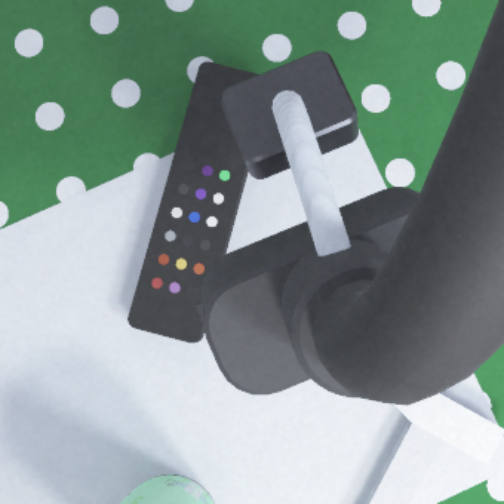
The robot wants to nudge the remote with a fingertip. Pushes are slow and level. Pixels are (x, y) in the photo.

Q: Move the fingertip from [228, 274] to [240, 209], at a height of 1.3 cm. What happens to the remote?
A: It slides along with almost no turn.
